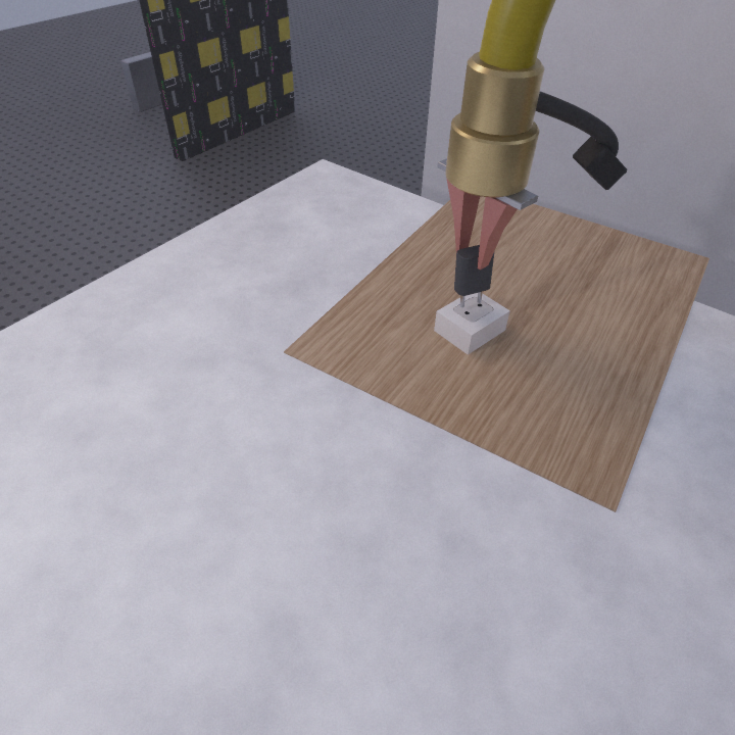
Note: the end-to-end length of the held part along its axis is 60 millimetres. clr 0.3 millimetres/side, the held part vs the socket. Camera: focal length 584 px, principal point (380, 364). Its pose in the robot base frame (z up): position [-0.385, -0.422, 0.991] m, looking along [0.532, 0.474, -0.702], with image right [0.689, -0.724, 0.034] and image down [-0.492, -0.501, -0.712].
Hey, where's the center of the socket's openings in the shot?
(473, 309)
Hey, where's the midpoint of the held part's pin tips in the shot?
(470, 304)
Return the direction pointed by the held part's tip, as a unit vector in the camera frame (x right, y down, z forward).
[0.02, 0.75, 0.66]
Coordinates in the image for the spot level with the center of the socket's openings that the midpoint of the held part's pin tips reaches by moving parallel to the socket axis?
(469, 309)
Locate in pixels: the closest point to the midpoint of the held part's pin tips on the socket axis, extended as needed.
(474, 304)
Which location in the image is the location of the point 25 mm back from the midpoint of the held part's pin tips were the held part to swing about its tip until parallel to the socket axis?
(474, 283)
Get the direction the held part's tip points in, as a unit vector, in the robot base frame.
[-0.01, -0.08, -1.00]
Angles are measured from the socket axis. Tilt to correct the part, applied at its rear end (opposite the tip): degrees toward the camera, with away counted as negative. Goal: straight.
3°
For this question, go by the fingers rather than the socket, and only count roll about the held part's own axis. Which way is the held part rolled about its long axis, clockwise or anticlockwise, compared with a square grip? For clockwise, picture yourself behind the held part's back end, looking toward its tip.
Clockwise
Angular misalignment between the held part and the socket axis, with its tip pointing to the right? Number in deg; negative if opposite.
4
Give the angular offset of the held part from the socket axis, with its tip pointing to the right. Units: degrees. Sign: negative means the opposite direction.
4
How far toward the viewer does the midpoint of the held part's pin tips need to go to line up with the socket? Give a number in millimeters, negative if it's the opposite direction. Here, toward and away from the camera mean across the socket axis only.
-1.0
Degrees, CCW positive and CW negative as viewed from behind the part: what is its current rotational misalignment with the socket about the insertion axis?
-20°
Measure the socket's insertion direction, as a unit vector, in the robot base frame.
[0.00, 0.00, -1.00]
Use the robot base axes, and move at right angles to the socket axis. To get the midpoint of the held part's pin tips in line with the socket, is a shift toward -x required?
No
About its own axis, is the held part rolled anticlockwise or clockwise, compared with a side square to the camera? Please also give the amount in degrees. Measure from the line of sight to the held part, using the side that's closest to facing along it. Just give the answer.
32° anticlockwise
